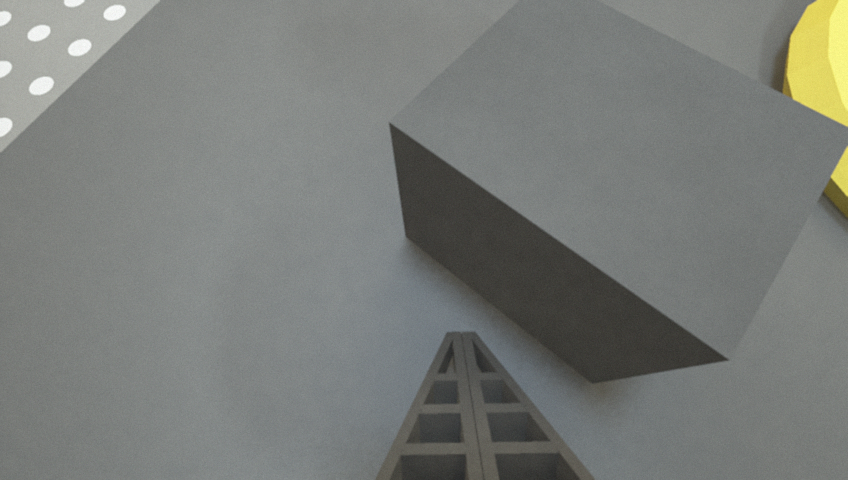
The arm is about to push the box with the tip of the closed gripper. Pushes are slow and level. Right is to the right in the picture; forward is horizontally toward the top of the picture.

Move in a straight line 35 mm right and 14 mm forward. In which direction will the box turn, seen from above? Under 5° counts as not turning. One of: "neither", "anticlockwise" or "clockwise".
anticlockwise

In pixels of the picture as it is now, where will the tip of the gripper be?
(566, 295)
